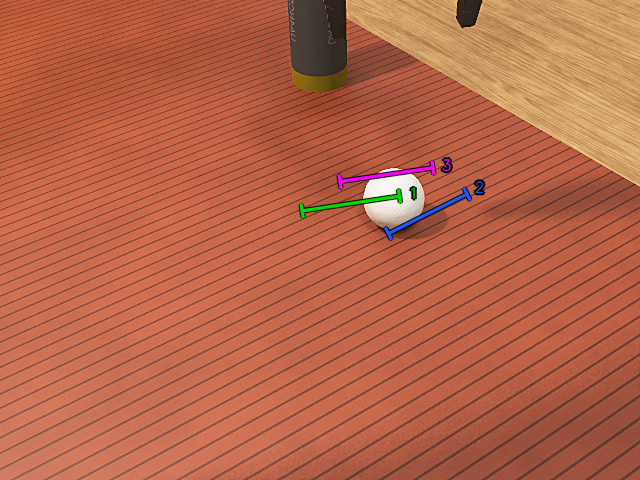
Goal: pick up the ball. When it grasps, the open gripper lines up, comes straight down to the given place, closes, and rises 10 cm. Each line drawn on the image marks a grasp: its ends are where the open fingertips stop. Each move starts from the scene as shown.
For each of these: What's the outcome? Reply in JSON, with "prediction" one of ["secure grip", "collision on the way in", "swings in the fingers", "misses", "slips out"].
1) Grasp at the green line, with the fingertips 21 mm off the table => {"prediction": "collision on the way in"}
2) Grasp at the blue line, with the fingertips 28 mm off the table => {"prediction": "misses"}
